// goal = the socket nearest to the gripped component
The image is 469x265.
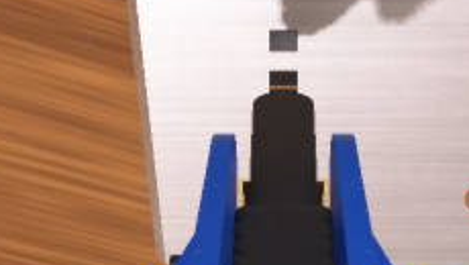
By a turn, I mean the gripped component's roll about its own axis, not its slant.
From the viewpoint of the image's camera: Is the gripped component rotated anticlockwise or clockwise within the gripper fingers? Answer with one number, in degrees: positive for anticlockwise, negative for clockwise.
0
